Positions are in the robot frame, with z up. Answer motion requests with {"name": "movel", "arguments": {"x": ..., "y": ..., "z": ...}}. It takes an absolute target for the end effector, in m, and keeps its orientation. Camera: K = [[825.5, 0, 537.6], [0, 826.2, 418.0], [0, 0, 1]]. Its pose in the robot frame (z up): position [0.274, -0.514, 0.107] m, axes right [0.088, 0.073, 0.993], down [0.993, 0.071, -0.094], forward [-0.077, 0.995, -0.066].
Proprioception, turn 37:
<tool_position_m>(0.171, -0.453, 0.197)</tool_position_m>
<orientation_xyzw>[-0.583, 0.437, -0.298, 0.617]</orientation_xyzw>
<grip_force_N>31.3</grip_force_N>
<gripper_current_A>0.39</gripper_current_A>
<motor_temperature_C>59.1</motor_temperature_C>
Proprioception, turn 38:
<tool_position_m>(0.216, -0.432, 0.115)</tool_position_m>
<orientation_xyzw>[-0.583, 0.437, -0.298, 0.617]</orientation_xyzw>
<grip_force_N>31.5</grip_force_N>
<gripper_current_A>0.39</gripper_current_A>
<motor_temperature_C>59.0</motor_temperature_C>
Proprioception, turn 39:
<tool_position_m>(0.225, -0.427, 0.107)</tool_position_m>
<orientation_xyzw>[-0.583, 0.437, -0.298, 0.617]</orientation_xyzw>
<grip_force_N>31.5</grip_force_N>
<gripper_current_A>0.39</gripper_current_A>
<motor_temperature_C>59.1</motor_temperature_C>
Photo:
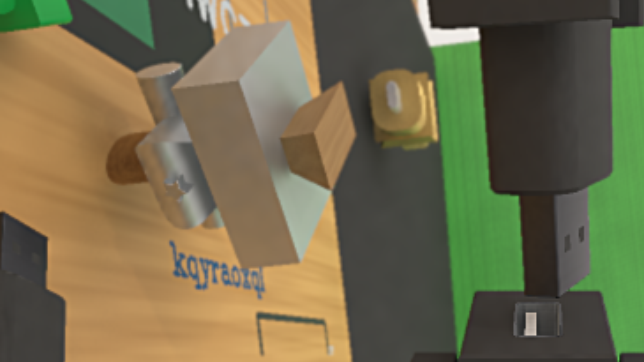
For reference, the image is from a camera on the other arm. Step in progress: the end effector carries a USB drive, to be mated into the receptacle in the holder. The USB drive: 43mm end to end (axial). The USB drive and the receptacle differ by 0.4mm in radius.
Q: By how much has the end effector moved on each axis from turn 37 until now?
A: (0.054, 0.026, -0.090)
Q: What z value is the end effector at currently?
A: 0.107 m
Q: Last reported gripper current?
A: 0.39 A
